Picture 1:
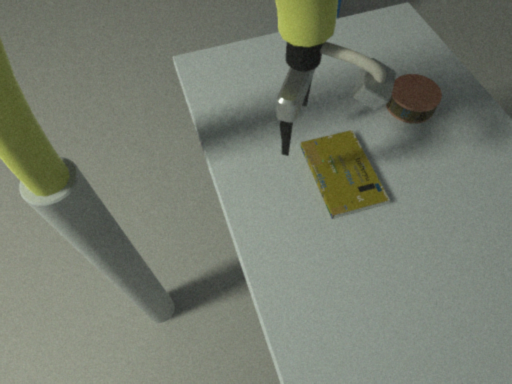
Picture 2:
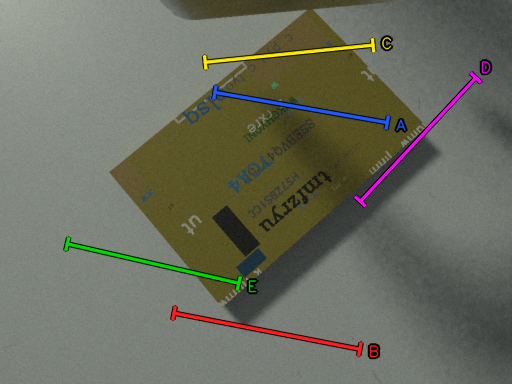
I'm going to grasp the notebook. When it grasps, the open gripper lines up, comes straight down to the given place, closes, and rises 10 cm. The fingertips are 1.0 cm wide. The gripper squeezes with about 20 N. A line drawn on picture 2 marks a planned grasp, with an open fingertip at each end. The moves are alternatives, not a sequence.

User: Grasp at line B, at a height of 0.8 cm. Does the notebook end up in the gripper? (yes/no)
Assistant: no

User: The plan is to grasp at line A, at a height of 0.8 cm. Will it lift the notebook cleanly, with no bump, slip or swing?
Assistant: No.

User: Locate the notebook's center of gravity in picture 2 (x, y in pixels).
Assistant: (268, 152)
